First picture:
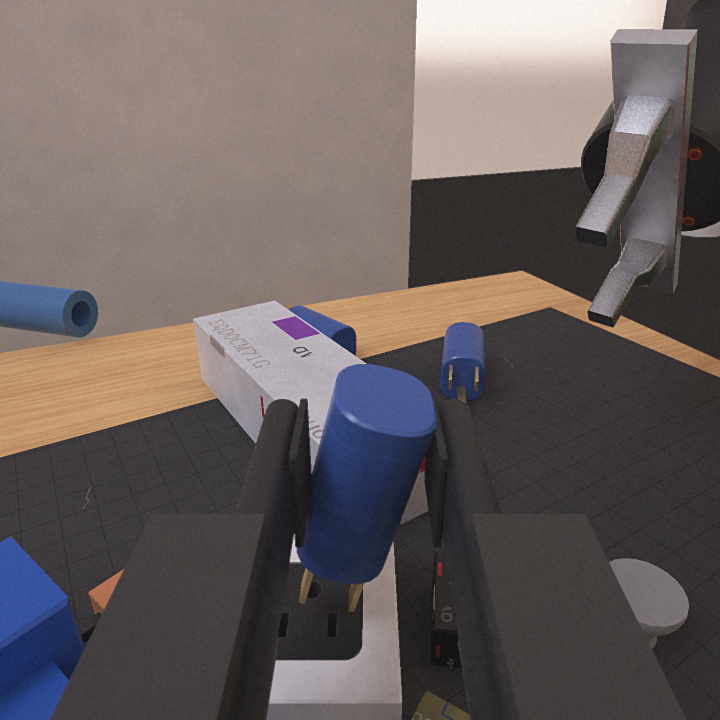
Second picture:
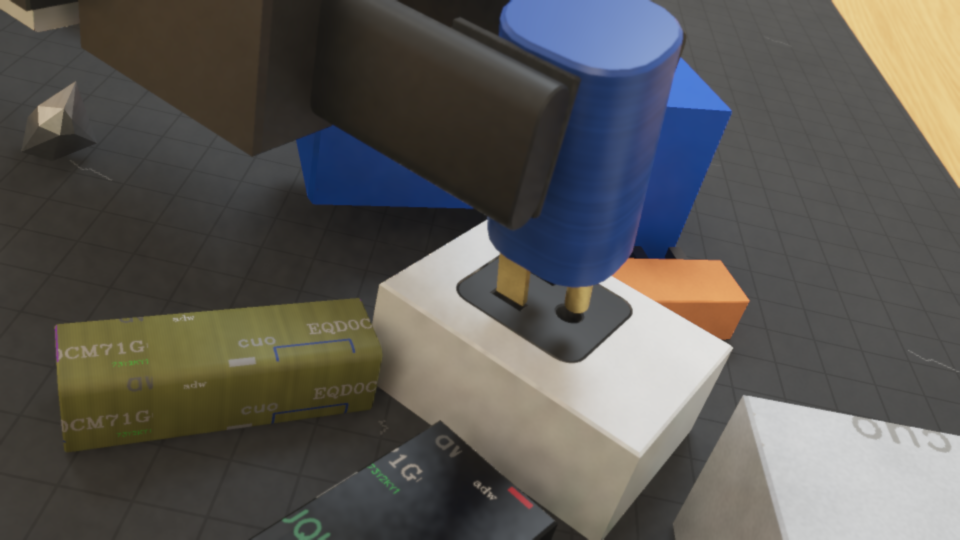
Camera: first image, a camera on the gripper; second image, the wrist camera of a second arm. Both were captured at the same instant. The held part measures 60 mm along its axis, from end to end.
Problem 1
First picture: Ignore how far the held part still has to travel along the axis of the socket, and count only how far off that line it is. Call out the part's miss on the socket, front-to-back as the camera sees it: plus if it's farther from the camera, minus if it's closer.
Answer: +2.0 mm
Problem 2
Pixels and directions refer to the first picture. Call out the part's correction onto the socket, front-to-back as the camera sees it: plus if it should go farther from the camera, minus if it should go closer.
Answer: -2.0 mm
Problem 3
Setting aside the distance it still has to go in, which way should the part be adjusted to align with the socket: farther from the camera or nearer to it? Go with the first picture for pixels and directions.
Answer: Nearer
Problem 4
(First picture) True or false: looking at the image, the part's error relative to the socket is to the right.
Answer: True
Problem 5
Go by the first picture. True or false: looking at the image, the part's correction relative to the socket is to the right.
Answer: False
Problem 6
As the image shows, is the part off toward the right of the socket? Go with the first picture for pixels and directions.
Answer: Yes
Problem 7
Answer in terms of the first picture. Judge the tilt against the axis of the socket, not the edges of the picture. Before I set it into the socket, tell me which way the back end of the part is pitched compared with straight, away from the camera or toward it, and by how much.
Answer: Toward the camera by 3.4°
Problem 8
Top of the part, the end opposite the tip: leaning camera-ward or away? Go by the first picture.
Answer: Camera-ward
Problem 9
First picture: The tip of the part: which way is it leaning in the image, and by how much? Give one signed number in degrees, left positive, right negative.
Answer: 13.7°
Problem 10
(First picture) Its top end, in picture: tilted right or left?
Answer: right
